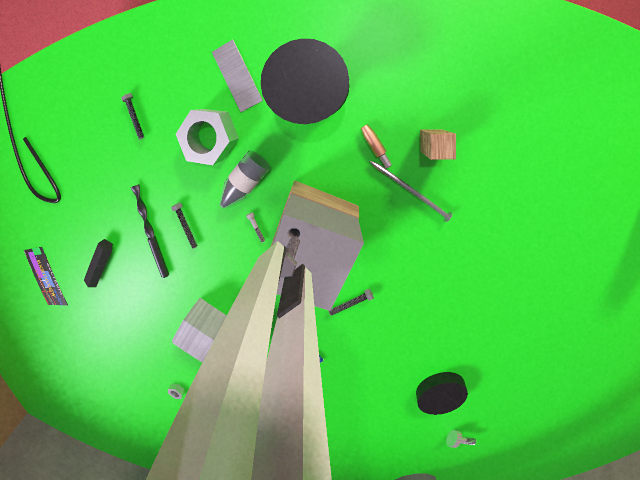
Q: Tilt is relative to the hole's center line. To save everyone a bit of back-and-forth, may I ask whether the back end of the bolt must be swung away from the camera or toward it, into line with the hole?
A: Away
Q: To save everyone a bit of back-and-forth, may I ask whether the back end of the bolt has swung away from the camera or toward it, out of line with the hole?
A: Toward
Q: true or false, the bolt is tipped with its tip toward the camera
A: false
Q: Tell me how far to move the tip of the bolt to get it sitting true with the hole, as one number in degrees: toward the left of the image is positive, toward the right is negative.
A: 3°
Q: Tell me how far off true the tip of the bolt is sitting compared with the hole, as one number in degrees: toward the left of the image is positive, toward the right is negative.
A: -3°
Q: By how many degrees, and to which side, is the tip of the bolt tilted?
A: 3° to the right
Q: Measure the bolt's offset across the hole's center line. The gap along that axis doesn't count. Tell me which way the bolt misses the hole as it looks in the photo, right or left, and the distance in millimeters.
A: Right, 0.9 millimeters
